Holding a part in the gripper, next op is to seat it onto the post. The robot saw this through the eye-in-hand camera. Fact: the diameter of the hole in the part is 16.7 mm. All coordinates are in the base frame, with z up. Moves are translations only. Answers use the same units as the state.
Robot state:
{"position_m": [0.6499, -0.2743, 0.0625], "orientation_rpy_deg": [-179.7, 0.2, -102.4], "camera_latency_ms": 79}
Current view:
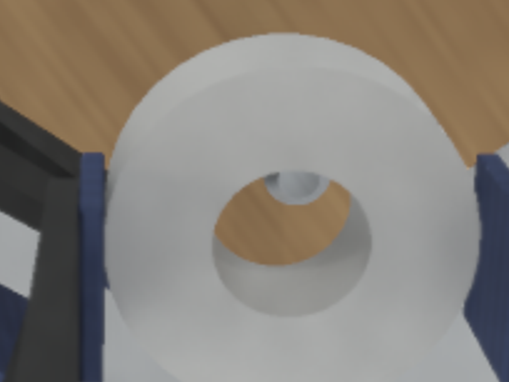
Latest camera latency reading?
79 ms
